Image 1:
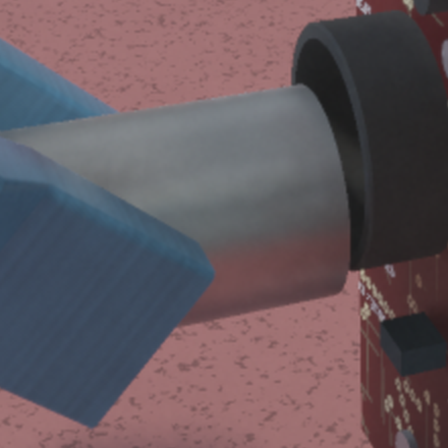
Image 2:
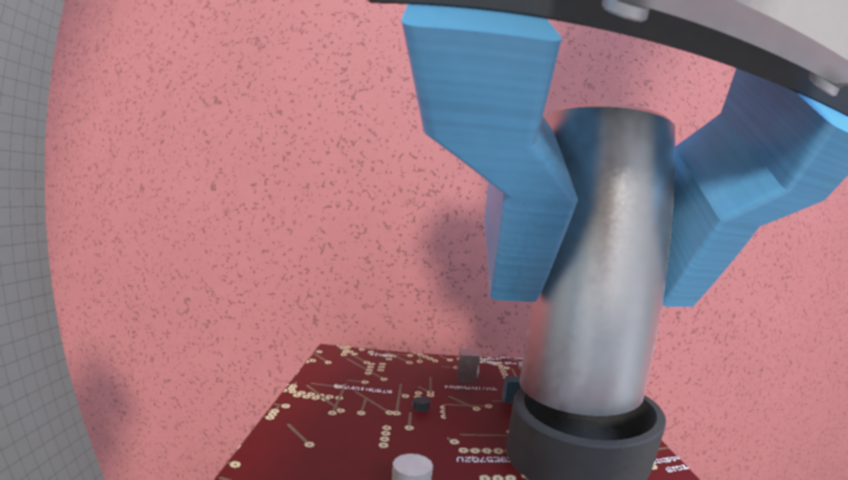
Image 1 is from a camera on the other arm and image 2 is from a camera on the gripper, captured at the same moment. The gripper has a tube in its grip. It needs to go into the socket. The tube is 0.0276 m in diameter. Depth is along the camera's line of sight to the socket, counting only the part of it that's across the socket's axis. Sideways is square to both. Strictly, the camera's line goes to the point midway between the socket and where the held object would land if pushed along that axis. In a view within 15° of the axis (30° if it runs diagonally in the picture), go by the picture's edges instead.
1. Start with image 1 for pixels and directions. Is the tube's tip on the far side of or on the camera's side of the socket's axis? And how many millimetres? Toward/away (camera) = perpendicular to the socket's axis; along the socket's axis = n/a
far side, 2.4 mm
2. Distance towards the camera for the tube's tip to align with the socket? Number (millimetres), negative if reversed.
2.4
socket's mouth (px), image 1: (328, 147)
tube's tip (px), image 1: (315, 190)
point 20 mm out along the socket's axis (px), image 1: (172, 174)
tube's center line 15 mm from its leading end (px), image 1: (200, 210)
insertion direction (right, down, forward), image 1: [0.88, -0.14, 0.45]
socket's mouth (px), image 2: (591, 405)
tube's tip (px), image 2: (582, 386)
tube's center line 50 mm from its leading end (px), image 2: (609, 149)
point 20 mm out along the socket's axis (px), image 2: (608, 312)
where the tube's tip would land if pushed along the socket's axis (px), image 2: (580, 394)
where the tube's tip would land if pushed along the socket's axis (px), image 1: (330, 187)
